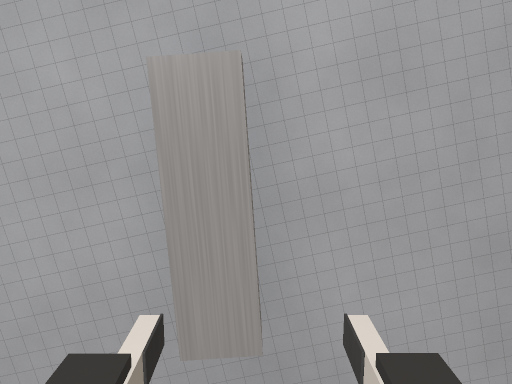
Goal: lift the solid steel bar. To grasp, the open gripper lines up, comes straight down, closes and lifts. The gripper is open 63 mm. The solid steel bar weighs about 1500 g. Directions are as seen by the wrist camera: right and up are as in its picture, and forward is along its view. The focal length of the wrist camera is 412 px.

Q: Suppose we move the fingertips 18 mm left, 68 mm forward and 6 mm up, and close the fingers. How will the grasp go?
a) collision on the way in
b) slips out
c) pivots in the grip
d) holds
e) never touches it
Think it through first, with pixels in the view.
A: Open fingertips: (158, 273) and (280, 273)
Their height above the table: 16 mm
Way in: clear.
The fingers overlap it by 16 mm from their tips.
Width at the pads: 41 mm
Once gripped, the pads press on it about 5° from head-on.
Weight: about 1500 g
Center of mass: (211, 208), 34 mm horizontally from the middle of where it's gripped
That's more twist than the pads can resist.
Answer: c
